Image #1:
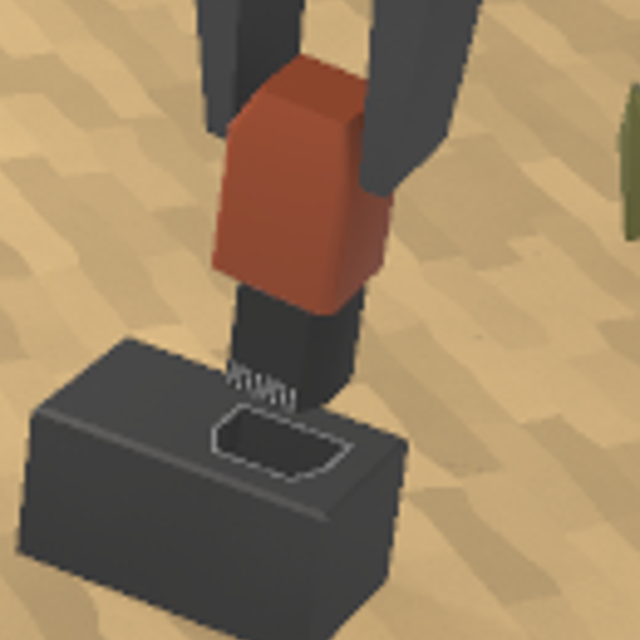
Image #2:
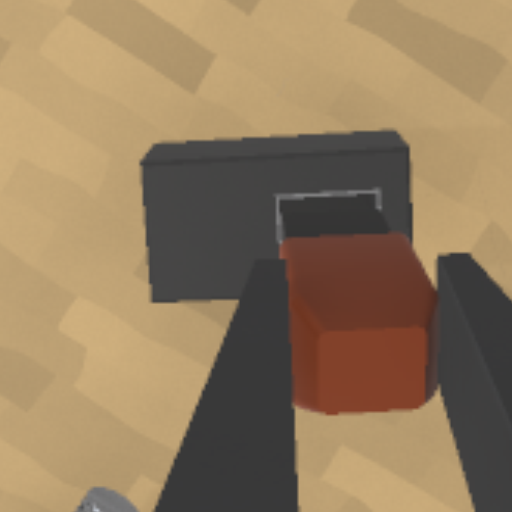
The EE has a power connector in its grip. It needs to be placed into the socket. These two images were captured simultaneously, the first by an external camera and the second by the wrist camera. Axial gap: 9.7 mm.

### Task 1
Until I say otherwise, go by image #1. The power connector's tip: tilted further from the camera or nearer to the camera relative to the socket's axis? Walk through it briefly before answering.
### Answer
Tip at (281, 380)
30 mm back along its center line: (308, 189)
If it were straight, that would be at (310, 175)
The difference has a component of 12.9 px nearer to the camera
At about 3.72 px/mm, that's 12.9 / 3.72 = 3.5 mm
Its tail end leans asin(3.5 / 30) = 7° that way, so its tip points further from the camera
=> further
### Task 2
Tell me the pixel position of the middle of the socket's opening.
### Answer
(274, 445)
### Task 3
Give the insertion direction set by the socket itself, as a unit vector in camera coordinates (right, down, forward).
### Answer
[-0.18, 0.91, 0.37]
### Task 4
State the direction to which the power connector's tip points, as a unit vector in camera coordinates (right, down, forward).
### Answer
[-0.19, 0.86, 0.47]
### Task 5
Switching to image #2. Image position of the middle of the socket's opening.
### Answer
(329, 230)
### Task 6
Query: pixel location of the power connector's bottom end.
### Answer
(330, 244)
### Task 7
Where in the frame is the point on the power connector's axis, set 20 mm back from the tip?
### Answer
(346, 291)
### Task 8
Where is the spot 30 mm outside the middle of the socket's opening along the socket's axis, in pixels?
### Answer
(341, 278)
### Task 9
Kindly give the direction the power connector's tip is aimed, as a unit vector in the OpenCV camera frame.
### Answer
[-0.05, -0.23, 0.97]
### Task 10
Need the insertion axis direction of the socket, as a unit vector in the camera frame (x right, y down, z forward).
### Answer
[0.00, -0.13, 0.99]
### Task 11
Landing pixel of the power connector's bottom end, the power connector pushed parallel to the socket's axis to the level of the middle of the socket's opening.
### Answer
(327, 230)
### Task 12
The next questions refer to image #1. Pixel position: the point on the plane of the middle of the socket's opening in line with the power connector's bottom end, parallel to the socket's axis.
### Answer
(272, 444)
